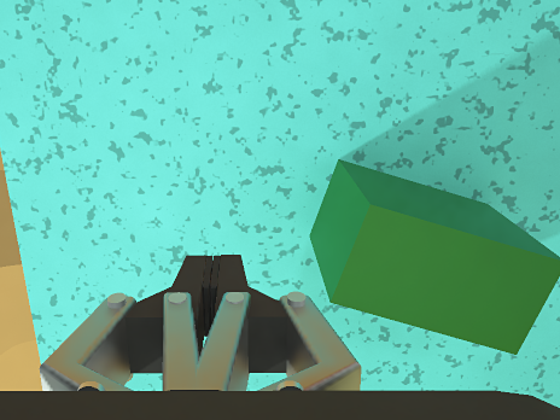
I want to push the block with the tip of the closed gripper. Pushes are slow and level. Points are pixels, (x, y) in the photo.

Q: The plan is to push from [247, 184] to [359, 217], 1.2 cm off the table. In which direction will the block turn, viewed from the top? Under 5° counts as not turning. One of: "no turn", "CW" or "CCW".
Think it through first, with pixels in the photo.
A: In the photo, it goes mostly right.
The center of mass is at [418, 247]. Projected to the push's height, it's at [405, 230].
The push's line passes through the center of mass.
Pushing right, through the center of mass, slides it with almost no turn.
Answer: no turn
